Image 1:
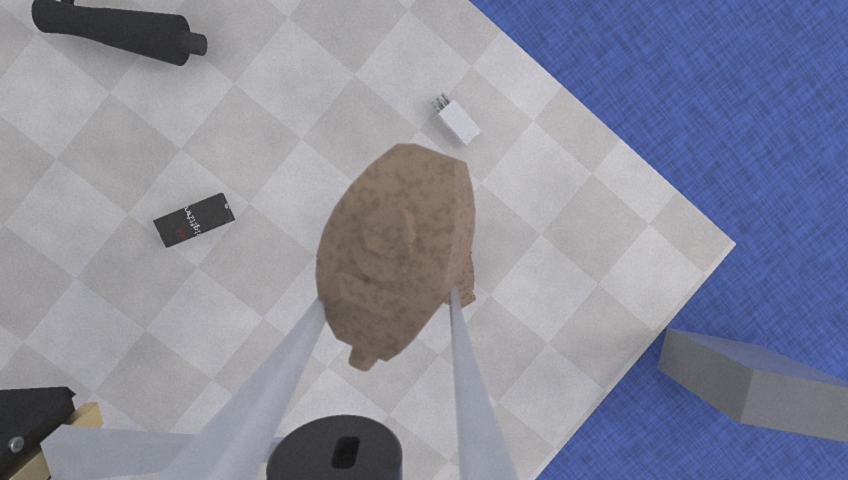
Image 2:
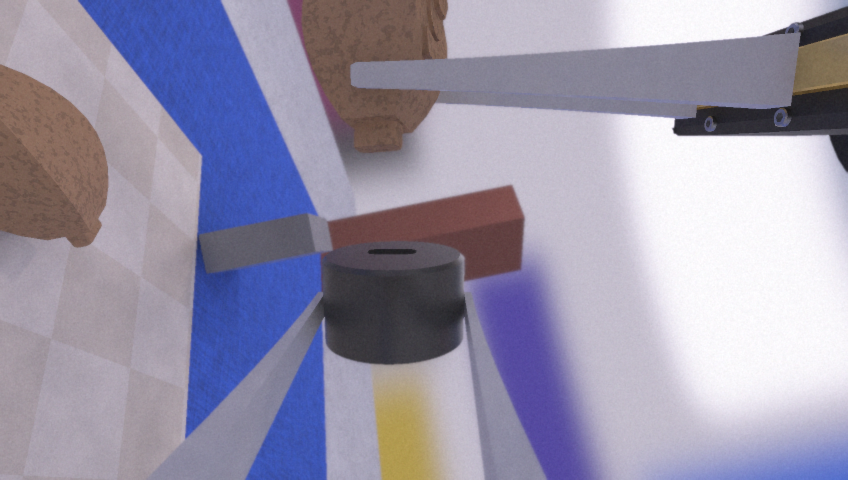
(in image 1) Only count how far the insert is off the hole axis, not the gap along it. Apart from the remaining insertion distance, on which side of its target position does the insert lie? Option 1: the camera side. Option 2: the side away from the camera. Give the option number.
2
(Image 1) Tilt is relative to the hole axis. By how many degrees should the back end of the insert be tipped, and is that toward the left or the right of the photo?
17°, toward the left.
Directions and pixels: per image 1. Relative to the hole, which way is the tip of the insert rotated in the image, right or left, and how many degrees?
Left, 17 degrees
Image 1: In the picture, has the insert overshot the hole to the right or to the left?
It has overshot to the right.
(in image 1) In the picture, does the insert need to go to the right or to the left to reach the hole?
It needs to go to the left.
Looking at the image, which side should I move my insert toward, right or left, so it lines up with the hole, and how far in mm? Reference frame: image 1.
Left, 6.7 mm
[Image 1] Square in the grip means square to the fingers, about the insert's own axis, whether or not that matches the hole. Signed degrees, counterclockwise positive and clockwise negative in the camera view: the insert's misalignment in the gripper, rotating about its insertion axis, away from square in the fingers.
-16°
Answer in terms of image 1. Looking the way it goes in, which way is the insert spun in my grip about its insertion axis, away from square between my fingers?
Clockwise
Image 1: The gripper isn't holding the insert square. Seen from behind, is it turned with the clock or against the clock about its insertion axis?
It's turned with the clock.
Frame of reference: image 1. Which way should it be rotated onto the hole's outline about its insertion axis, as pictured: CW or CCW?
CCW
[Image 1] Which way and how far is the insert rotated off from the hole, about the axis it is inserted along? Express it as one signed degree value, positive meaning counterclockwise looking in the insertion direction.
-16°
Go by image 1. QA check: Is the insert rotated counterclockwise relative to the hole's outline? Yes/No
No
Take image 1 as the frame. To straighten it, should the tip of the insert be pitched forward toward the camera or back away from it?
The tip should be pitched forward toward the camera.
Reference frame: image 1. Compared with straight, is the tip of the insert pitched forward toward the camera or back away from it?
The tip is pitched back away from the camera.
